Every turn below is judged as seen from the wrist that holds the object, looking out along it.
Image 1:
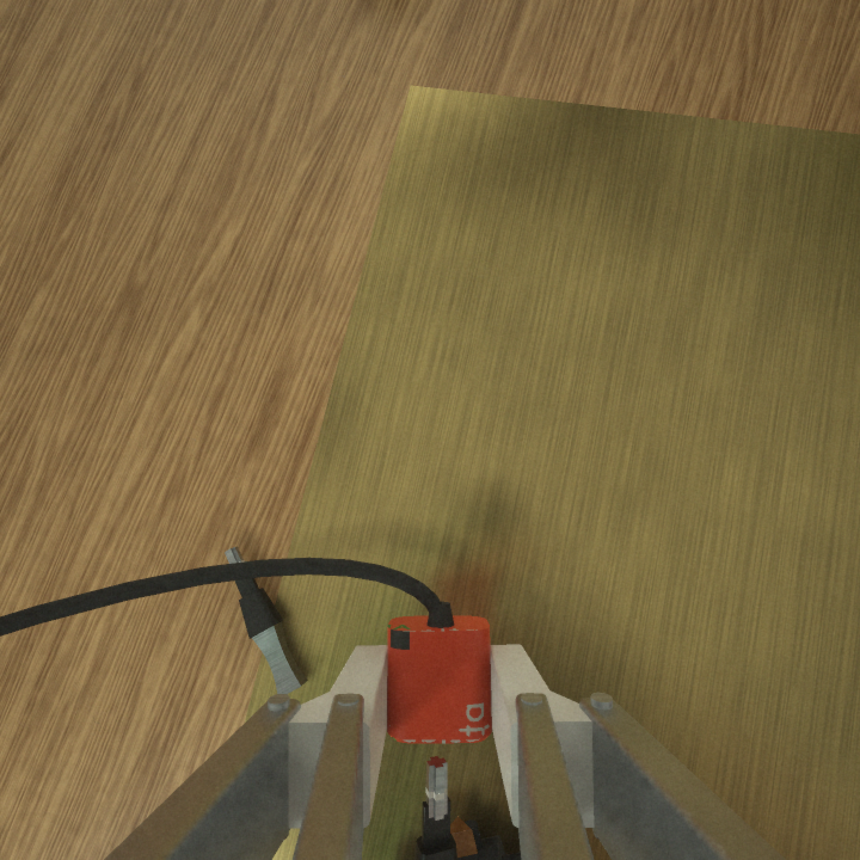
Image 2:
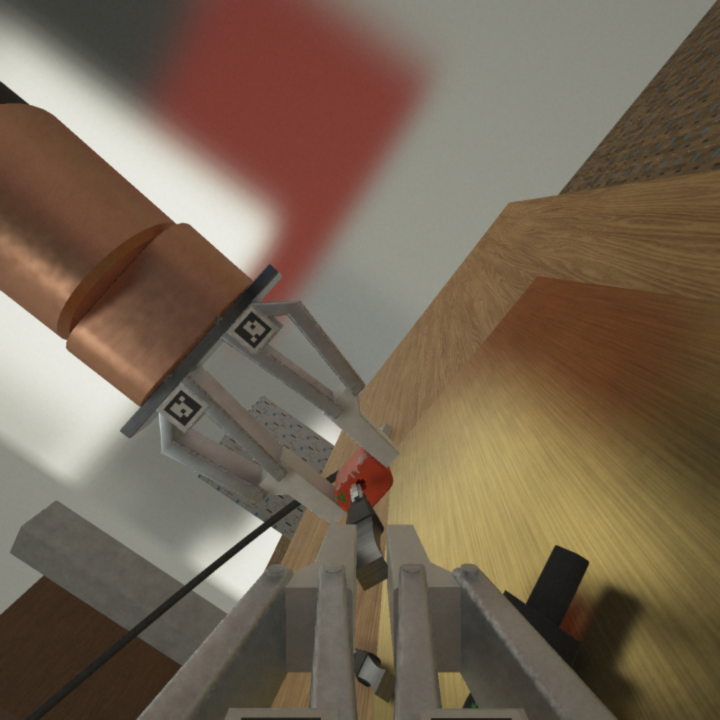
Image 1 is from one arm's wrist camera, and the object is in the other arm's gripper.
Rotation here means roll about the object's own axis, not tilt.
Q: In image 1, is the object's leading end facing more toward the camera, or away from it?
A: Toward
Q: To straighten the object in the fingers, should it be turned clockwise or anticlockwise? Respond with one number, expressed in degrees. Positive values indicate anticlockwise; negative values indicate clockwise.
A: -27
